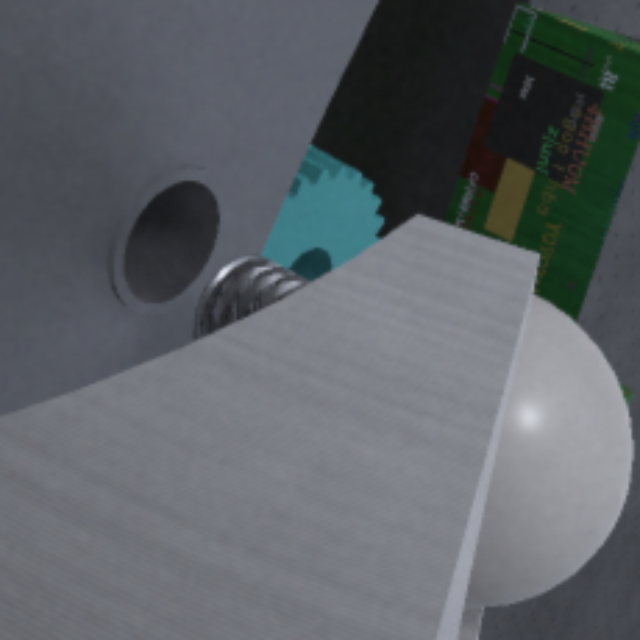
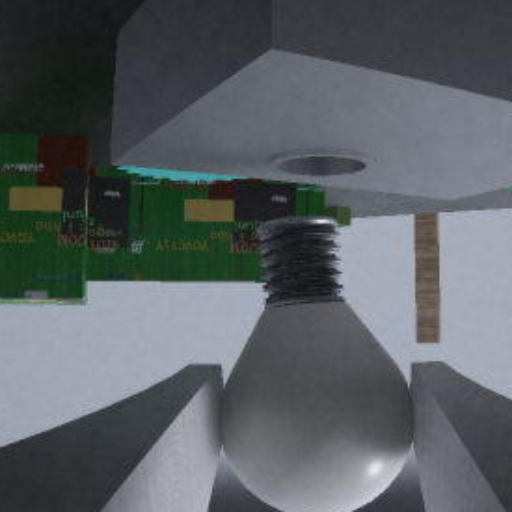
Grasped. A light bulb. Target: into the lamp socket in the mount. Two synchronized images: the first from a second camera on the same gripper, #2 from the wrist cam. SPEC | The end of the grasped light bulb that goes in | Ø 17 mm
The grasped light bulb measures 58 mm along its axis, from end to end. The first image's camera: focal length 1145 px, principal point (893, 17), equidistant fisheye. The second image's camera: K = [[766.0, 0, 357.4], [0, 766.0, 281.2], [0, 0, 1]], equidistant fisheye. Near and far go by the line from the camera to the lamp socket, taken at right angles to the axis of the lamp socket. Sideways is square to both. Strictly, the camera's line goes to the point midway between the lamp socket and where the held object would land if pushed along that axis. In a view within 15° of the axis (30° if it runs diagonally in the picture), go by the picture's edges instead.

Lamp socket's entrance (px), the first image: (172, 243)
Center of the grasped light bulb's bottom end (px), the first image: (235, 310)
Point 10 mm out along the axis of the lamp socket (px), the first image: (222, 277)
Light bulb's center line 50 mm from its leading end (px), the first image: (543, 481)
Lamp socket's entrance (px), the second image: (321, 166)
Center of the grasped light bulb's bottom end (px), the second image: (297, 223)
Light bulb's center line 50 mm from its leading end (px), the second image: (322, 472)
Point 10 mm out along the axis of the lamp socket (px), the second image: (321, 215)
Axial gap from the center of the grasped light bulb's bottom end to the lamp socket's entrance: 11.5 mm
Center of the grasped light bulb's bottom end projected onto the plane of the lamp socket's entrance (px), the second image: (296, 168)
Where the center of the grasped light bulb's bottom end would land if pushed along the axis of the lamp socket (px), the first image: (178, 270)
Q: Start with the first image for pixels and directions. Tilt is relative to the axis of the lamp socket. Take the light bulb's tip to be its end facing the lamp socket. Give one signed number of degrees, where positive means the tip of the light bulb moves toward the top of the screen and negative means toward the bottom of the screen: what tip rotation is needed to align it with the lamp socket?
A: 1.6
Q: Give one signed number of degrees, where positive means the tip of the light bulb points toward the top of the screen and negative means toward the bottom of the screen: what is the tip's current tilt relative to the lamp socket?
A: -1.6
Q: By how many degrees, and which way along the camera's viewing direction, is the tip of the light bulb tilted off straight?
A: 5.6° away from the camera
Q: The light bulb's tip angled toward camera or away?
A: away
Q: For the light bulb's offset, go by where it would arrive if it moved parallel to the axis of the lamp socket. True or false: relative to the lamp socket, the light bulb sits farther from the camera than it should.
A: True
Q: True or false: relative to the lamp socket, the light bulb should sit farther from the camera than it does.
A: False
